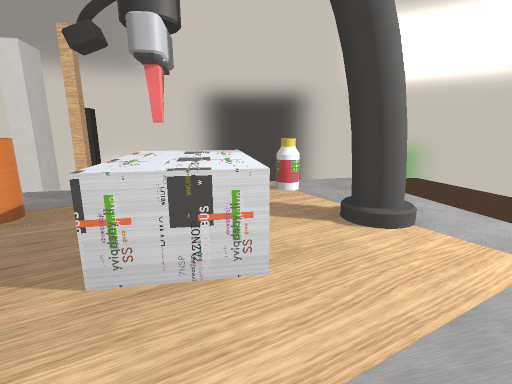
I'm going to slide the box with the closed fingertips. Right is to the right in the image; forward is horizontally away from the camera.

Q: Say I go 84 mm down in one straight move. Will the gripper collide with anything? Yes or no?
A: Yes
